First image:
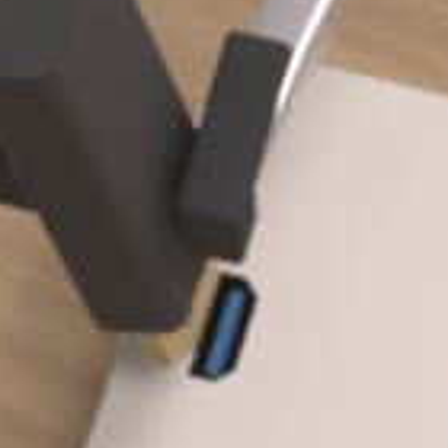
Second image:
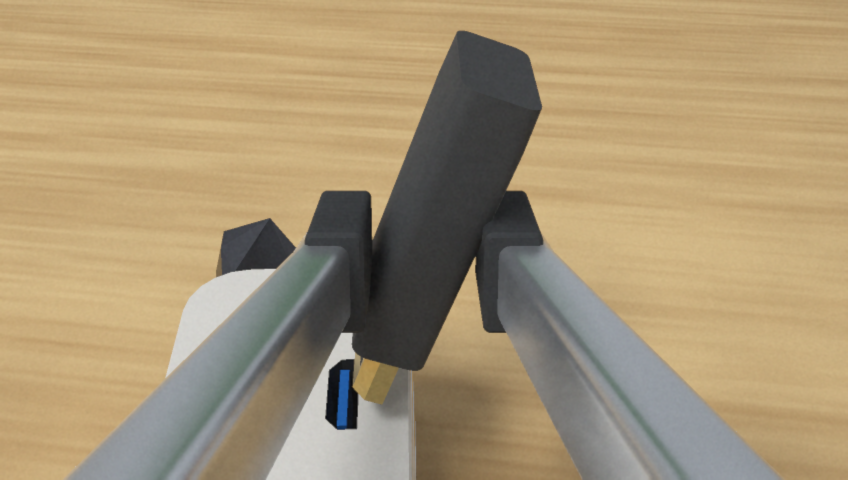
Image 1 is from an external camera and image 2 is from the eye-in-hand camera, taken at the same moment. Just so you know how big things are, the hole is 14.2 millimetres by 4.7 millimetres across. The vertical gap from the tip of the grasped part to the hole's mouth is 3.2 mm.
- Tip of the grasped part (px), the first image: (187, 312)
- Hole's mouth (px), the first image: (225, 328)
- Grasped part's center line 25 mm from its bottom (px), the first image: (114, 164)
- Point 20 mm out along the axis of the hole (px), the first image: (243, 212)
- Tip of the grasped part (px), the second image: (368, 369)
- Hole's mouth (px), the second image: (342, 393)
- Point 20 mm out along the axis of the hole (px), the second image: (331, 290)
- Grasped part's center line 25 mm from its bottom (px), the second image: (426, 234)
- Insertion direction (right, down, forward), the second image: [0.03, 0.79, 0.61]
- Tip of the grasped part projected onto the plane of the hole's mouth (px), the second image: (369, 384)
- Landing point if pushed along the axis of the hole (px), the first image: (185, 330)
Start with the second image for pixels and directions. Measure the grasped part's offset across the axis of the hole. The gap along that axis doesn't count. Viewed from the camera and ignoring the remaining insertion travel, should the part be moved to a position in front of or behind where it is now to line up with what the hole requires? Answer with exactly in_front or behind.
in_front
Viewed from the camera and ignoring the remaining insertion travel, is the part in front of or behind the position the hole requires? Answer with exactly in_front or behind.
behind
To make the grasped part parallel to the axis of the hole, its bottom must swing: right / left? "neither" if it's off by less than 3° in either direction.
Right
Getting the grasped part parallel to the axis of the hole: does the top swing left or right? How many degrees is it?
22° left
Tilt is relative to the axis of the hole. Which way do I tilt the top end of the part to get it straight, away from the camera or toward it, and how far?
Toward the camera, 2 degrees
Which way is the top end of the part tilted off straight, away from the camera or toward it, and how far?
Away from the camera, 2 degrees
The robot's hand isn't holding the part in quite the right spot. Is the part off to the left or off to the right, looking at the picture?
It's off to the right.
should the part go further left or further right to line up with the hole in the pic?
further left
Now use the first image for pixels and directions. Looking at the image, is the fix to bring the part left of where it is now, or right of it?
The fix is to bring it right.
